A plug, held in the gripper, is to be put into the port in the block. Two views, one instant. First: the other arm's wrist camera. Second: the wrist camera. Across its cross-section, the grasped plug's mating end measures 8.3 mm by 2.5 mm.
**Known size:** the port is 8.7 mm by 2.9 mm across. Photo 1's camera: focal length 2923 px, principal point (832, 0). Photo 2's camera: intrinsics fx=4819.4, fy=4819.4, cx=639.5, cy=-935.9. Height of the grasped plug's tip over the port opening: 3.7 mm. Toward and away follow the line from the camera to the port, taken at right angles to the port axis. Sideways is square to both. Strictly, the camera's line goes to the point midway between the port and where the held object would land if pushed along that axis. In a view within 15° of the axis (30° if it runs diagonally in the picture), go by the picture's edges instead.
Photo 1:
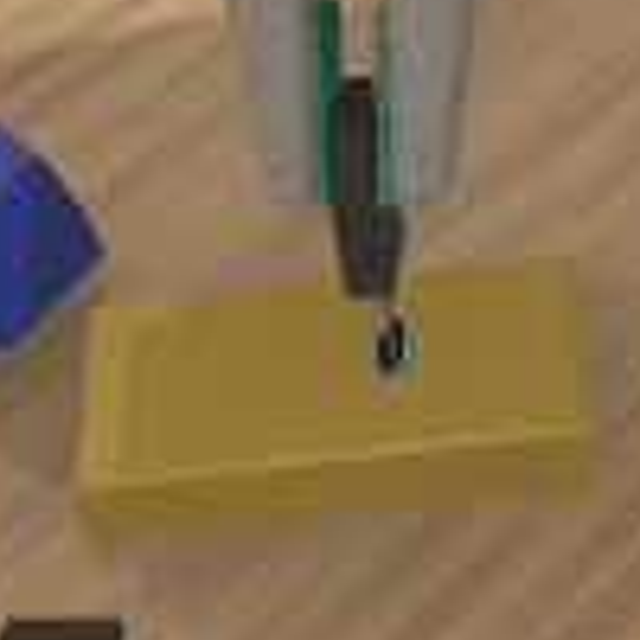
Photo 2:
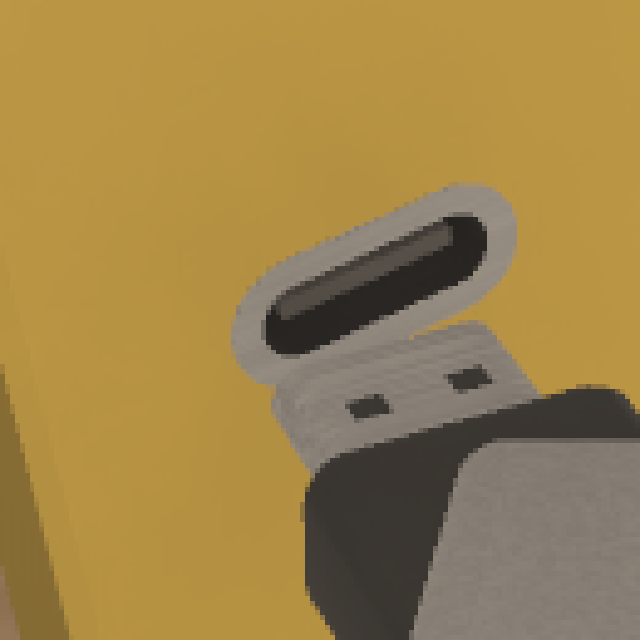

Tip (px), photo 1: (383, 314)
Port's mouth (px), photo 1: (391, 347)
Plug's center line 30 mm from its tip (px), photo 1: (351, 102)
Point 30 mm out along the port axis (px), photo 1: (360, 146)
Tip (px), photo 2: (382, 370)
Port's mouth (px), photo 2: (376, 284)
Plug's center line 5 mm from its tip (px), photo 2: (439, 452)
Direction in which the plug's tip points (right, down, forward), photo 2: [-0.43, -0.32, 0.85]
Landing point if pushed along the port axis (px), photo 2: (337, 314)
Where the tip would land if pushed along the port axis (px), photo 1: (386, 337)

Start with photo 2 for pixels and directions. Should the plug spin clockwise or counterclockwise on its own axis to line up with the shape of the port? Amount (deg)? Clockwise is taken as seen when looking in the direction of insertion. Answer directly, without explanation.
Counterclockwise, 9°

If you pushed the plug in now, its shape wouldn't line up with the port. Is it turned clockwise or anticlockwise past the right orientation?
It's turned clockwise past it.

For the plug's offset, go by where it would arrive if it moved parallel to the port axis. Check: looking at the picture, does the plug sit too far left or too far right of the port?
Too far left

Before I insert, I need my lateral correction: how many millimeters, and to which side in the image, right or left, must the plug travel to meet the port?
1.7 mm, right

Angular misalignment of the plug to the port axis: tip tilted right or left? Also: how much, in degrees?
Right, 3°

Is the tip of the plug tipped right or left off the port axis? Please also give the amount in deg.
Right, 3°

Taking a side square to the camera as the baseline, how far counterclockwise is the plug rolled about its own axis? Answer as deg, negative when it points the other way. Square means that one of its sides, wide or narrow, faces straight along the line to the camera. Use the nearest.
-27
